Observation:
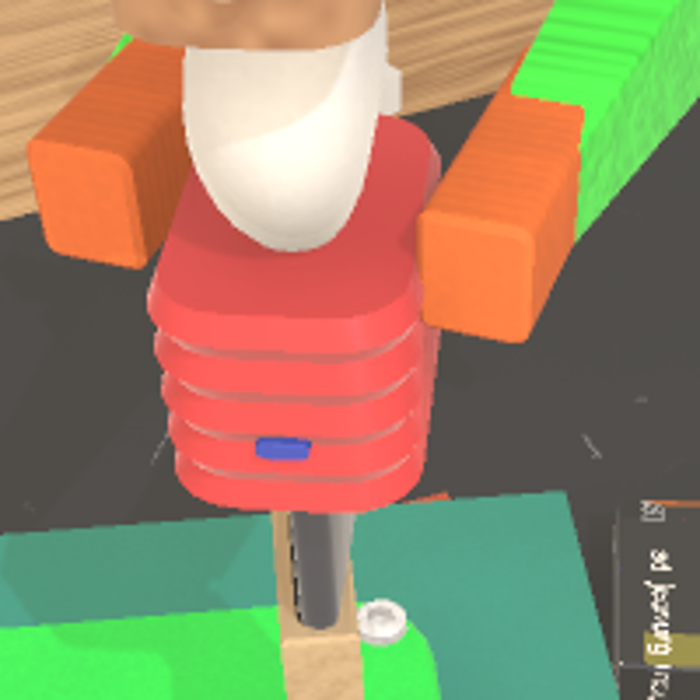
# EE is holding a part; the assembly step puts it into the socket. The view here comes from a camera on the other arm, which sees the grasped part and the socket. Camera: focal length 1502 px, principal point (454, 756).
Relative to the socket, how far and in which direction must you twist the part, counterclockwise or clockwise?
Twist it 11° counterclockwise.
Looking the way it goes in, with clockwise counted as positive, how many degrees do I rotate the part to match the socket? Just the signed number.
-11
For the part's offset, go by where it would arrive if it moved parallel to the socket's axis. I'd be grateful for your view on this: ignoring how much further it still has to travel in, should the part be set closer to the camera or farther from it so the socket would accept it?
farther
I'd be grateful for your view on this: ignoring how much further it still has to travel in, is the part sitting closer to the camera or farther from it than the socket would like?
closer
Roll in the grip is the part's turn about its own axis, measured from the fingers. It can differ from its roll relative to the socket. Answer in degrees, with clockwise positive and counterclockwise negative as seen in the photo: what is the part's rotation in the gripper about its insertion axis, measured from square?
-14°
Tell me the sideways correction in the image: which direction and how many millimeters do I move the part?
Left, 1 mm
